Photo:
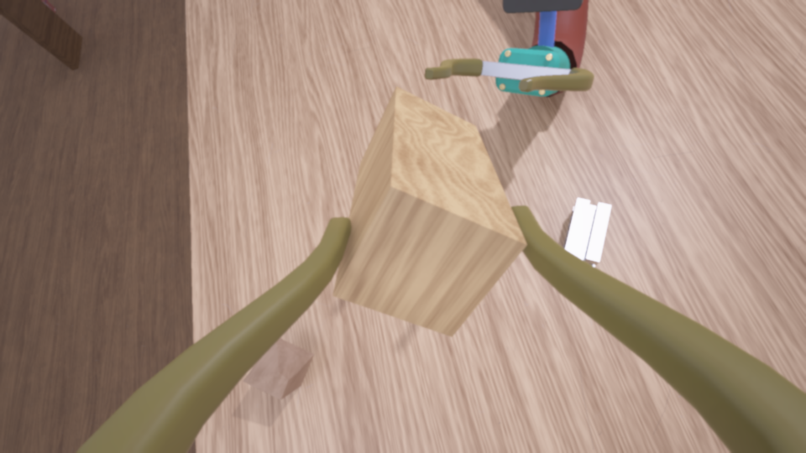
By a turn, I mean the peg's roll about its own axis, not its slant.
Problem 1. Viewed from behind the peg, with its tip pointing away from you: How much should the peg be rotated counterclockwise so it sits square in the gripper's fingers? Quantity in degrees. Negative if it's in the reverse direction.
31.0
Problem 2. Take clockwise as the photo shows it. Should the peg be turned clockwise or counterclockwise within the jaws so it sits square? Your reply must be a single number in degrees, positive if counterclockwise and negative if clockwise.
31.0
